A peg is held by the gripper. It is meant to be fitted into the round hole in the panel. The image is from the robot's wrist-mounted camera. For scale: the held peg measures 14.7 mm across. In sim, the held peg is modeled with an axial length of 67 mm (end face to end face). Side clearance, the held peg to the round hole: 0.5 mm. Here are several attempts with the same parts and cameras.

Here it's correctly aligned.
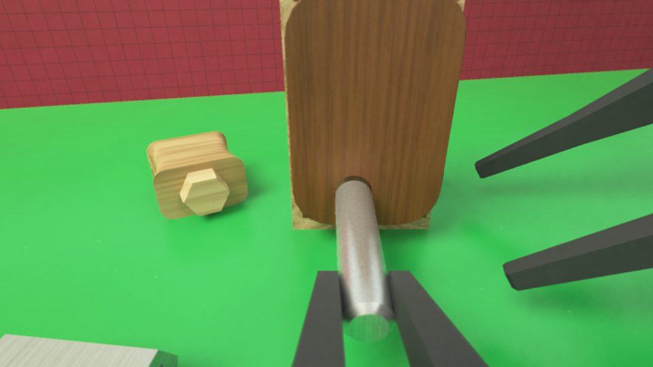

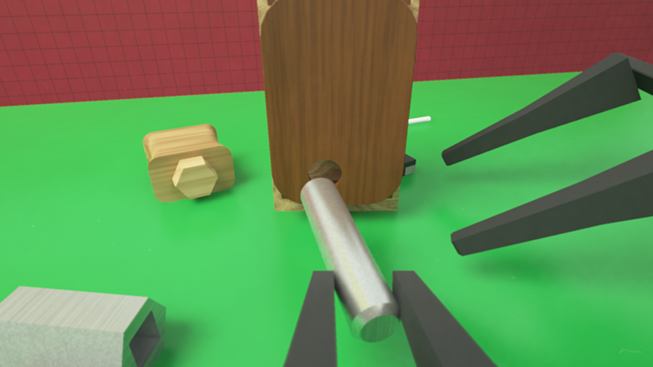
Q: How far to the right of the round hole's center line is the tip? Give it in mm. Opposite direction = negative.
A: -3

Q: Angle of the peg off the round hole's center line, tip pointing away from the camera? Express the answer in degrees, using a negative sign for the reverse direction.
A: -3

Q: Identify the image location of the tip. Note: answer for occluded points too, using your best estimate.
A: [317, 191]

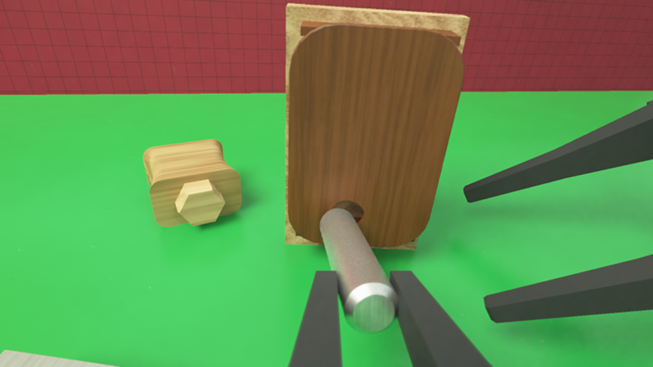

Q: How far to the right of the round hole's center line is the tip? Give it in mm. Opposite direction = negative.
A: -4

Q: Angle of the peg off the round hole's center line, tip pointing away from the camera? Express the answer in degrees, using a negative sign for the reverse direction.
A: +17

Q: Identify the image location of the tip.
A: [336, 223]

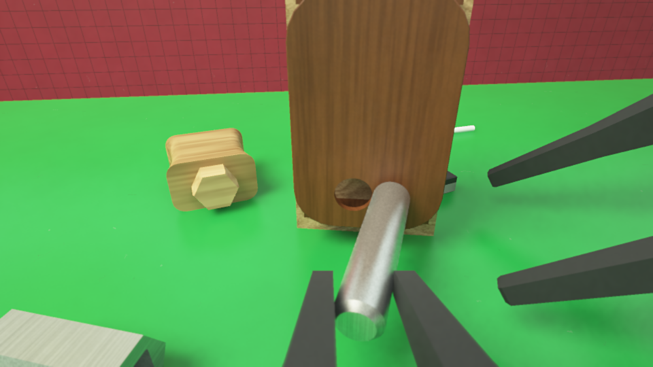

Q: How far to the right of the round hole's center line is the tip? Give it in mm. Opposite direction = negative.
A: +16

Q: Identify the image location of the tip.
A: [391, 195]

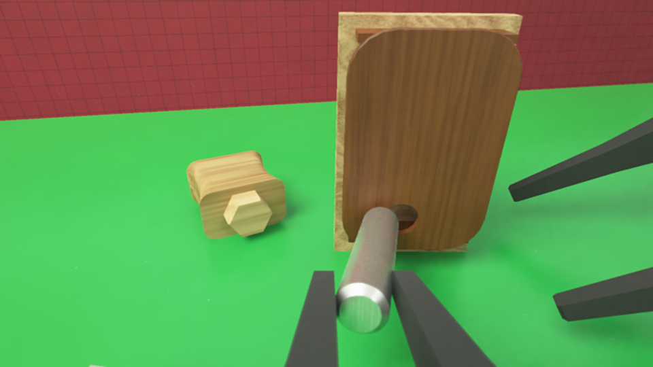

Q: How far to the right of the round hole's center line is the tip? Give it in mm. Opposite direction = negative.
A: -8

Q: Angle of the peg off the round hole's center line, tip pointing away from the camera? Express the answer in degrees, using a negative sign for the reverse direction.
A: +17

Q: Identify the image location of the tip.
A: [381, 222]
